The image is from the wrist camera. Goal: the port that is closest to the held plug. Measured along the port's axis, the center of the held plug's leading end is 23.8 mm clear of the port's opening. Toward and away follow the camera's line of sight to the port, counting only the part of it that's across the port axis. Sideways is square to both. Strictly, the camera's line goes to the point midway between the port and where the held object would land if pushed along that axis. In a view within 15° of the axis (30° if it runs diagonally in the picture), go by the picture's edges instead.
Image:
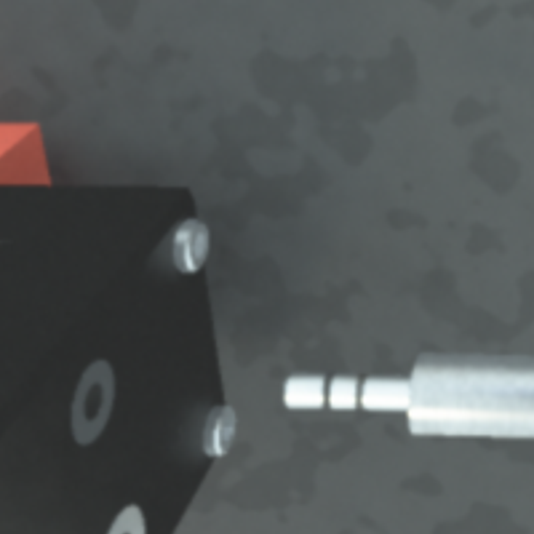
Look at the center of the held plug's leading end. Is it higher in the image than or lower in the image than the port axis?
higher
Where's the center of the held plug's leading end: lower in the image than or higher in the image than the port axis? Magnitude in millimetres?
higher, 1.7 mm
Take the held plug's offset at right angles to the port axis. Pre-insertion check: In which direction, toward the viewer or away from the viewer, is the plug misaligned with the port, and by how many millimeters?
Toward the viewer, 5.3 mm
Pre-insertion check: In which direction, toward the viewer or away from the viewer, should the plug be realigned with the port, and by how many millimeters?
Away from the viewer, 5.3 mm
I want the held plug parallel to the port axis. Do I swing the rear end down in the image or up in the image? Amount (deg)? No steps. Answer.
0 degrees
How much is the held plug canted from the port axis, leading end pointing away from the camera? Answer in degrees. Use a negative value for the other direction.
-3
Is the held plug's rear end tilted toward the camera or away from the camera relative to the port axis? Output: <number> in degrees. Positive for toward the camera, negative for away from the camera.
-3
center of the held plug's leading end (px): (286, 388)
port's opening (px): (93, 401)
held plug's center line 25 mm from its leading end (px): (519, 395)
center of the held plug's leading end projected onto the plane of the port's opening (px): (72, 383)
